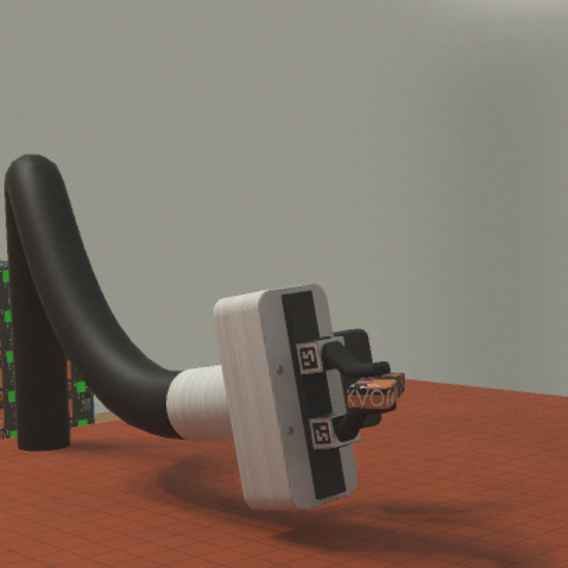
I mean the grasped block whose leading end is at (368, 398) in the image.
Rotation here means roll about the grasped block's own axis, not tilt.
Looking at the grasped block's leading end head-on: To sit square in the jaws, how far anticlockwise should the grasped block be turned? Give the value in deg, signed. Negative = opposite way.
9
